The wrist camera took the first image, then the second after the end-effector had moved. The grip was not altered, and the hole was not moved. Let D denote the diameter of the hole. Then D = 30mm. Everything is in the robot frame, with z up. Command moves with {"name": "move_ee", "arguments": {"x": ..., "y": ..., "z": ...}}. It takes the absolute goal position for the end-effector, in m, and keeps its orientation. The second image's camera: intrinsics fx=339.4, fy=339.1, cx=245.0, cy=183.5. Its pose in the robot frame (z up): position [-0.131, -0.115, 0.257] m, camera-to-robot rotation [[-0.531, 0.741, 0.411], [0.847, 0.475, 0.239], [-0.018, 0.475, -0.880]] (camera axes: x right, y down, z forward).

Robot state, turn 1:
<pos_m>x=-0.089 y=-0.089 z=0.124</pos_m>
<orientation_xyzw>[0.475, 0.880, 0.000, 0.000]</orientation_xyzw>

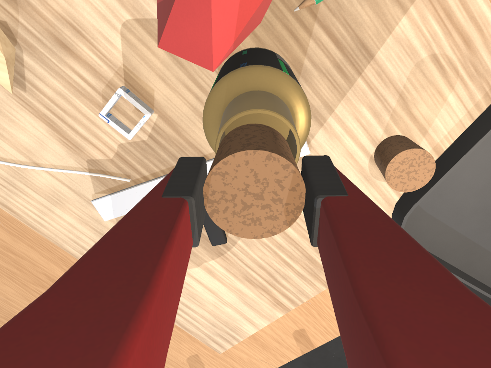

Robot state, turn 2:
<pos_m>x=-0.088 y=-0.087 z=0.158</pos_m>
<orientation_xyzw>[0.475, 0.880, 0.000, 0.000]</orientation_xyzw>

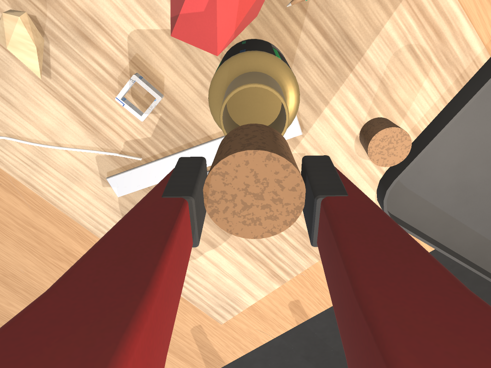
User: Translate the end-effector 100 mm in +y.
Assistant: {"name": "move_ee", "arguments": {"x": -0.088, "y": 0.013, "z": 0.158}}
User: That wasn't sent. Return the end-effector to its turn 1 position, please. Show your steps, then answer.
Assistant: Now at x=-0.088 y=-0.087 z=0.158
Move by x=-0.001 y=-0.002 z=-0.034
x: -0.088 - 0.001 = -0.089
y: -0.087 - 0.002 = -0.089
z: 0.158 - 0.034 = 0.124
Answer: {"name": "move_ee", "arguments": {"x": -0.089, "y": -0.089, "z": 0.124}}
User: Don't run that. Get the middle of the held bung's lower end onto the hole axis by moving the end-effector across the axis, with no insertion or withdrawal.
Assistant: {"name": "move_ee", "arguments": {"x": -0.091, "y": -0.088, "z": 0.158}}
